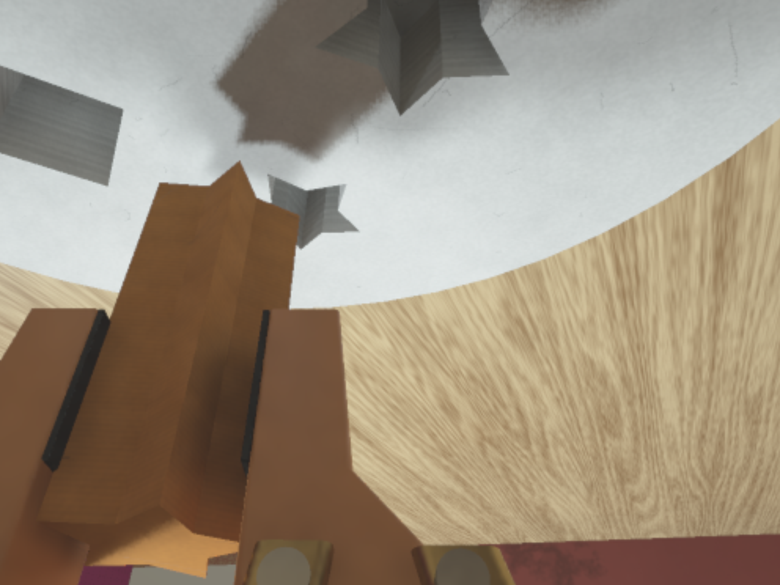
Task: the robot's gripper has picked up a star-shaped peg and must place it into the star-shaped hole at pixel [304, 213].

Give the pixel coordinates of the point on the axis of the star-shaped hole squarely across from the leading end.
(297, 264)
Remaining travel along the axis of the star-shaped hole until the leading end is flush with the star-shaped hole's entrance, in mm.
12.2 mm
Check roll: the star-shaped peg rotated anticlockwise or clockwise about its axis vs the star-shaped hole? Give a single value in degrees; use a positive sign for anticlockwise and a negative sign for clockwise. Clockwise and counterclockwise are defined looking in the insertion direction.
26
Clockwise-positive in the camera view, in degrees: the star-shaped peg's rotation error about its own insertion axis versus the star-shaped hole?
-26°
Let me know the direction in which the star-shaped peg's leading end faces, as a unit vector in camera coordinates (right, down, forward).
[0.01, -0.74, 0.68]
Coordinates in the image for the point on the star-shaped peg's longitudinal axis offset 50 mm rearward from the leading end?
(156, 524)
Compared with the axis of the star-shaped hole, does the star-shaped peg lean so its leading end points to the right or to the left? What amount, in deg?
0 degrees
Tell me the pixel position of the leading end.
(227, 215)
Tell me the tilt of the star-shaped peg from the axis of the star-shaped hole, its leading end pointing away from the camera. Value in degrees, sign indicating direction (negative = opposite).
8
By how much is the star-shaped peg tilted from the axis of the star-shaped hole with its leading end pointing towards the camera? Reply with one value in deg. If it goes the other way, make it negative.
-8
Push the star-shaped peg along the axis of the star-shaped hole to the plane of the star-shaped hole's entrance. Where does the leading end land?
(239, 161)
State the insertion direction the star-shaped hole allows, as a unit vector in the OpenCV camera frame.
[0.04, -0.82, 0.57]
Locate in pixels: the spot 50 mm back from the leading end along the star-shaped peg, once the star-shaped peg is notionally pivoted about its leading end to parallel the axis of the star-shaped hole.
(158, 541)
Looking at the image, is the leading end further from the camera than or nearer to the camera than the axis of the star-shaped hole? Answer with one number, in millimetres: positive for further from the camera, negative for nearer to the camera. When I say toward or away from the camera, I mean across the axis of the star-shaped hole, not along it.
-10.9
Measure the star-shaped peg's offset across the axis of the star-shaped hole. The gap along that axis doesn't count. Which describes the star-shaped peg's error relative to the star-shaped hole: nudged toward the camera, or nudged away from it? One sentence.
It's nudged toward the camera.
